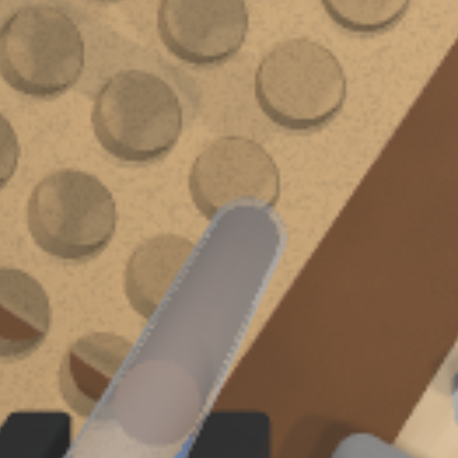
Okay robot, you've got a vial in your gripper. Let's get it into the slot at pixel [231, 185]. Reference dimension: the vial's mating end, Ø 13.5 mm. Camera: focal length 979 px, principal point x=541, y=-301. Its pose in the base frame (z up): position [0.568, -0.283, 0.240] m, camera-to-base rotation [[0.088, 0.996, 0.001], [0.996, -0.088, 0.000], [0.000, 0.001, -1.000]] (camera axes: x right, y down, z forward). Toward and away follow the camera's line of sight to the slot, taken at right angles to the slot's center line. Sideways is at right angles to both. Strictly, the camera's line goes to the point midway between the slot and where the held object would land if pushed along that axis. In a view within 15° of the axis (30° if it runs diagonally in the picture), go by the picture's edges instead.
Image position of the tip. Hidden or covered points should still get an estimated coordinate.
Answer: x=249, y=233

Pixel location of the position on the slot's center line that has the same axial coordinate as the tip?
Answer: x=190, y=249

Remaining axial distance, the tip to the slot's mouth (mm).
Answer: 22.6 mm

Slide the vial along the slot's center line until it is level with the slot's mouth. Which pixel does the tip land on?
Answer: x=283, y=170

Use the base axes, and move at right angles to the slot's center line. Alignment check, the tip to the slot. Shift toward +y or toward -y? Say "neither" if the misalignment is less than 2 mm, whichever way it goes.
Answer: -y

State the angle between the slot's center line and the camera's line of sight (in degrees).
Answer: 31°

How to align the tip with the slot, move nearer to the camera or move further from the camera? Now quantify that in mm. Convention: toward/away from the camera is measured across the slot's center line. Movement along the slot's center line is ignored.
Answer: Further, 7.8 mm

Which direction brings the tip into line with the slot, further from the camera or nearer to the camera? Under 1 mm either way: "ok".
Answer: Further

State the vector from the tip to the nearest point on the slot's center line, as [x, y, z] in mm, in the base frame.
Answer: [2.0, -10.5, 0.0]

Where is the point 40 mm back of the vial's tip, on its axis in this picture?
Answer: x=160, y=397

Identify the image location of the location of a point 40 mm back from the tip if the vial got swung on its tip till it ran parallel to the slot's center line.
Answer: x=159, y=396

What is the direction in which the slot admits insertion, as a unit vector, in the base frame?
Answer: [0.00, 0.00, -1.00]
